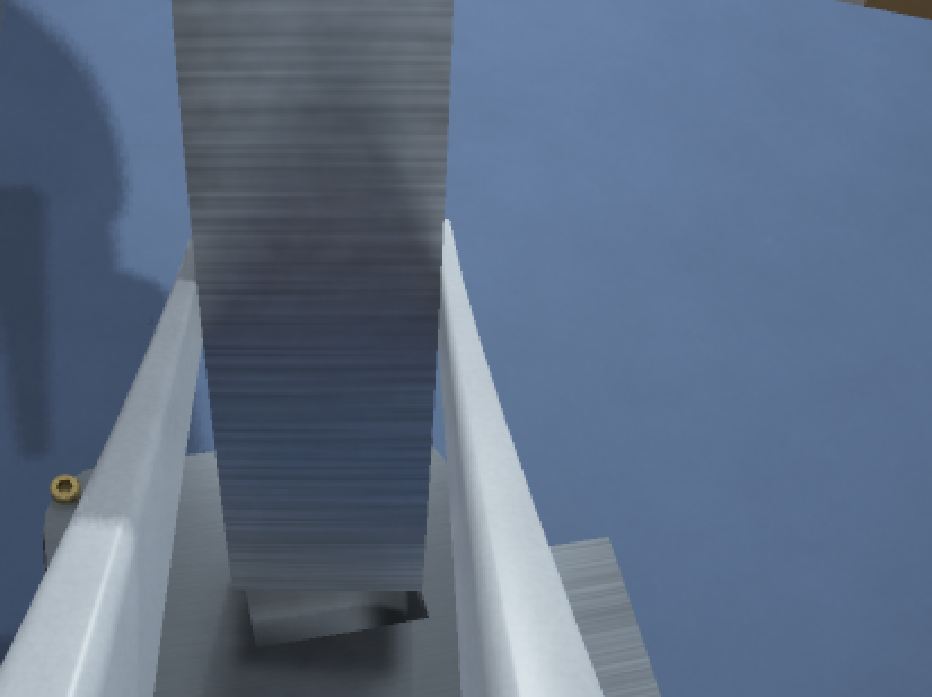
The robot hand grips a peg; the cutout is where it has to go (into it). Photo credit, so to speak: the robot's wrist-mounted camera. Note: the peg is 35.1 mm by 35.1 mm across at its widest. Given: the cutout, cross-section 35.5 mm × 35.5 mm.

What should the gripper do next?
Swing the peg's upper end 5° right and 12° to the near side, pivoting on its tip. Twist it 14° counterclockwise, as seen from its upper end. Move the peg 0.7 mm to the far side. Then slide it straight in.
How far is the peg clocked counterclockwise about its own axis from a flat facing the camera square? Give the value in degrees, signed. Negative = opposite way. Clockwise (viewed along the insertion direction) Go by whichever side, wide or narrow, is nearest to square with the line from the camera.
-2
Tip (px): (329, 521)
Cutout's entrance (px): (325, 557)
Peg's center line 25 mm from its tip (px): (326, 429)
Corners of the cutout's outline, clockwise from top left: (227, 498), (387, 474), (428, 617), (256, 647)
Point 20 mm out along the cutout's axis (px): (331, 510)
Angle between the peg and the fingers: 90°
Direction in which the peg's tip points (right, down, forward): [0.01, 0.83, 0.56]
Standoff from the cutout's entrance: 16.7 mm
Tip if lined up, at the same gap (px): (330, 518)
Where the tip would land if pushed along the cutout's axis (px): (324, 560)
